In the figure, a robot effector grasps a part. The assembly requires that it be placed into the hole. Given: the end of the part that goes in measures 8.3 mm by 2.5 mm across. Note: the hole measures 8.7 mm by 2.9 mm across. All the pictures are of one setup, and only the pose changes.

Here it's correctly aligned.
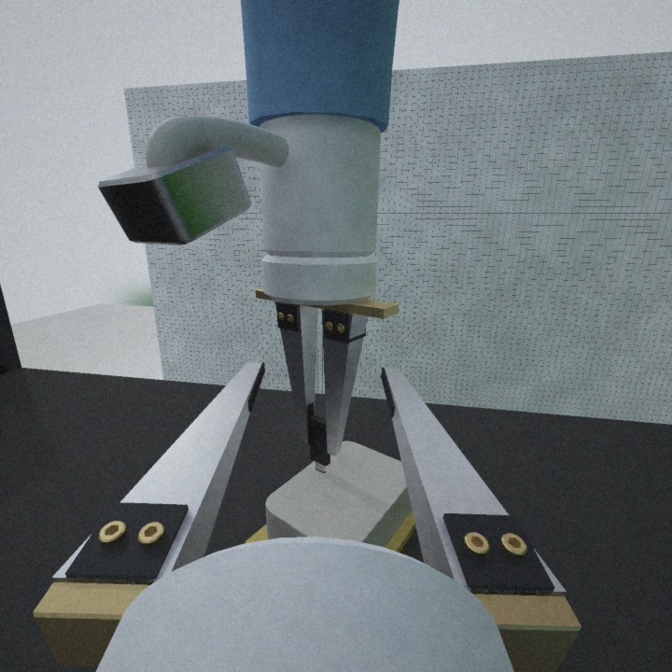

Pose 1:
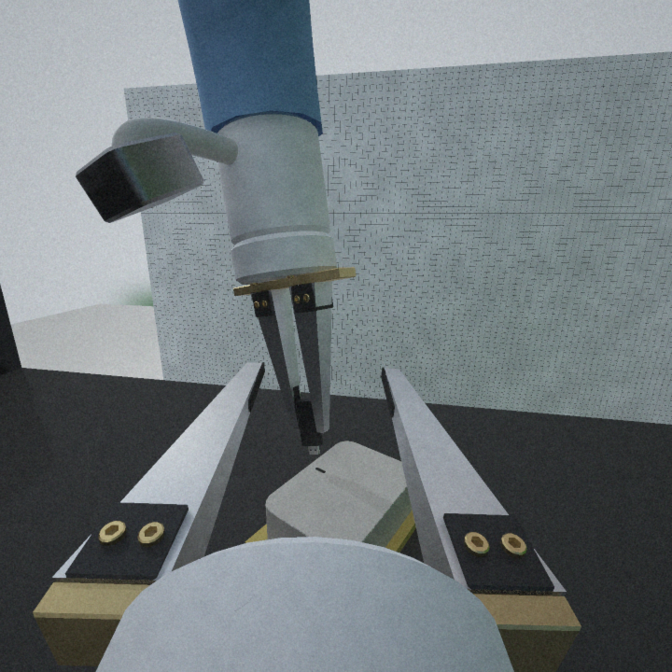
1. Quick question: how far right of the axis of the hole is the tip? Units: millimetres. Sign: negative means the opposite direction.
-4.3
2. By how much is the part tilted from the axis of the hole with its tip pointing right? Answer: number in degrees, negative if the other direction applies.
8

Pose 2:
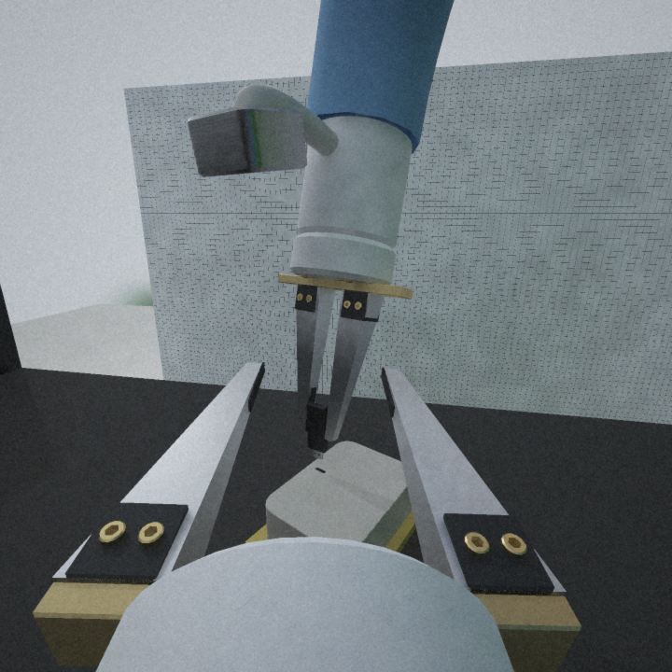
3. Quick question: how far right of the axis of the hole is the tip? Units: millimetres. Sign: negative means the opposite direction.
-1.6
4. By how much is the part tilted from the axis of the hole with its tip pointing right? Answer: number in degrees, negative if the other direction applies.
1

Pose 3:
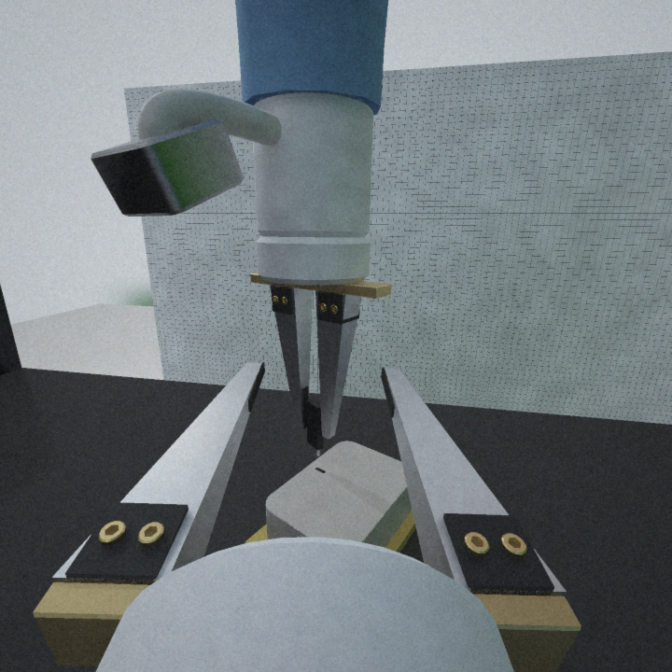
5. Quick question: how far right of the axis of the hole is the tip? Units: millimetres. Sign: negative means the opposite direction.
-3.4
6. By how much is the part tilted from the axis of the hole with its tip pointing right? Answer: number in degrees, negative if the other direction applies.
0
